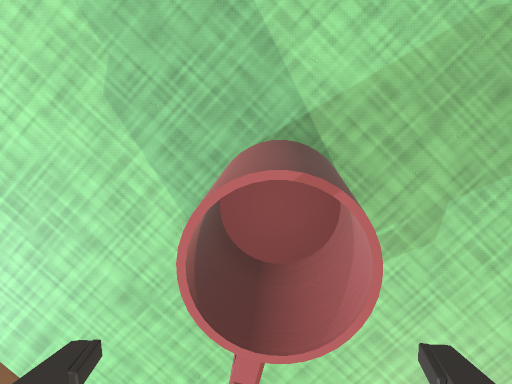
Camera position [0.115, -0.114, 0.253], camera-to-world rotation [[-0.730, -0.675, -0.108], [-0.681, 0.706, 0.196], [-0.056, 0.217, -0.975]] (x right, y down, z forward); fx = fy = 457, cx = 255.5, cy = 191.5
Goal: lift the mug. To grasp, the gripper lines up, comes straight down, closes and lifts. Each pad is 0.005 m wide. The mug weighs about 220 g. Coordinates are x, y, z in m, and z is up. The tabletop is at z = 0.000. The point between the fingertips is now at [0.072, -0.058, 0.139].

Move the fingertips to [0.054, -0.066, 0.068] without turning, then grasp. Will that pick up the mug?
No.

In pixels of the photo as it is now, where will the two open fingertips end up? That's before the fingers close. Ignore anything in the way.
[206, 273] and [412, 274]
